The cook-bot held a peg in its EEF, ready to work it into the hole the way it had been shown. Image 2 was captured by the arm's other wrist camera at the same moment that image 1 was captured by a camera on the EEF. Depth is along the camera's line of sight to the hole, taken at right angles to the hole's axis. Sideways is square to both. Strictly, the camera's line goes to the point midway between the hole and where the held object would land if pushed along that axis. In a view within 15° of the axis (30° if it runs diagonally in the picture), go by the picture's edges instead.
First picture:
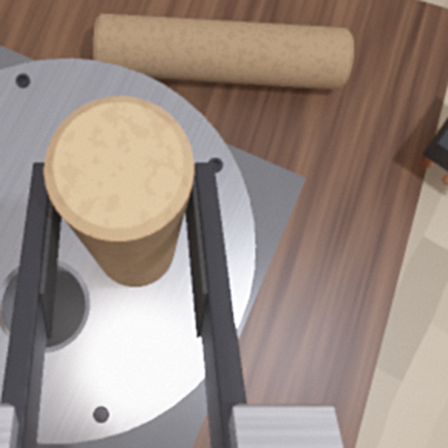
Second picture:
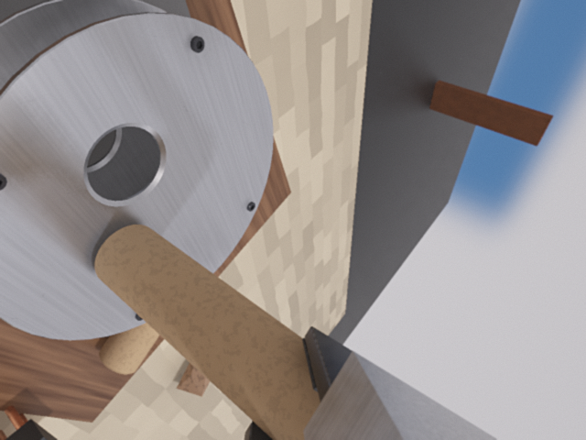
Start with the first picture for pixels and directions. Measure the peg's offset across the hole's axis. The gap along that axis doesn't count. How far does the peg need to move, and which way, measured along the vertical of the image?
19 mm toward the bottom

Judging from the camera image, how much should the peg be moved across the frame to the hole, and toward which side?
32 mm toward the left

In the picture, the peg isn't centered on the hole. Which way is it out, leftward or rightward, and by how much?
Rightward, 32 mm

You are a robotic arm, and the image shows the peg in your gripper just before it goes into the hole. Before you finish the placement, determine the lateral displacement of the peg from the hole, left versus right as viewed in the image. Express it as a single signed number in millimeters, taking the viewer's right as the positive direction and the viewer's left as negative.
+32 mm

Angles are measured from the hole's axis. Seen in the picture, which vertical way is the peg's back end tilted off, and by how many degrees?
Down, 2°
